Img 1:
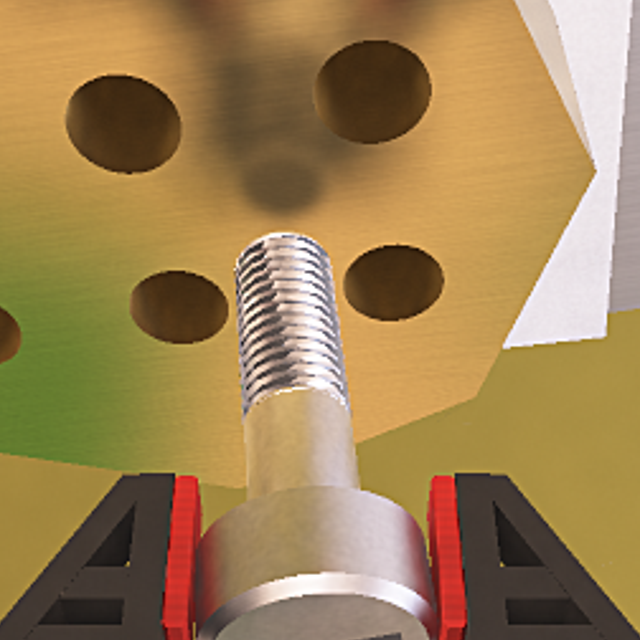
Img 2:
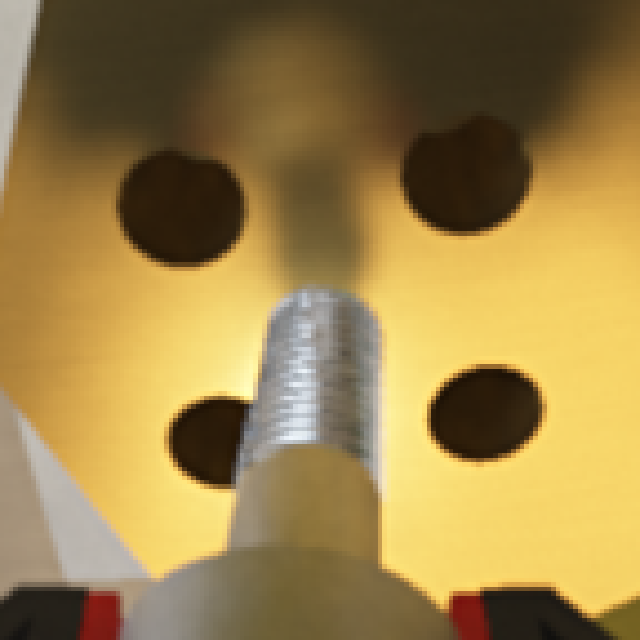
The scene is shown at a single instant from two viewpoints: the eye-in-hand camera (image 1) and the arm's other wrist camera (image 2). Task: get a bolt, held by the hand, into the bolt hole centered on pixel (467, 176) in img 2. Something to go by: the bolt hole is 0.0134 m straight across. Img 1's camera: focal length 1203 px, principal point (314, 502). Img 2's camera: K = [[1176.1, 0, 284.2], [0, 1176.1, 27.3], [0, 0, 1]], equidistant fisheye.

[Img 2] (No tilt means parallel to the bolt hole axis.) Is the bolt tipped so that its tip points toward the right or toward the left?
Its tip points toward the right.
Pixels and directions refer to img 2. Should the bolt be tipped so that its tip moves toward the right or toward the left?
Its tip should move toward the left.
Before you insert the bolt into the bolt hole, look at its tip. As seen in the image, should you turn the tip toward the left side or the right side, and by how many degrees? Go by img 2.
The left side, 4 degrees
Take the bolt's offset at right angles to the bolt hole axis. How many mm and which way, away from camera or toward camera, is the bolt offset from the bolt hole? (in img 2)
11.0 mm away from the camera.
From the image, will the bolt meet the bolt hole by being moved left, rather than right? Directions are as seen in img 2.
No
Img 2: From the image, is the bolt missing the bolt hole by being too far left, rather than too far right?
Yes
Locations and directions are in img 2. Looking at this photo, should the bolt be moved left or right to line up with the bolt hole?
It should be moved right.
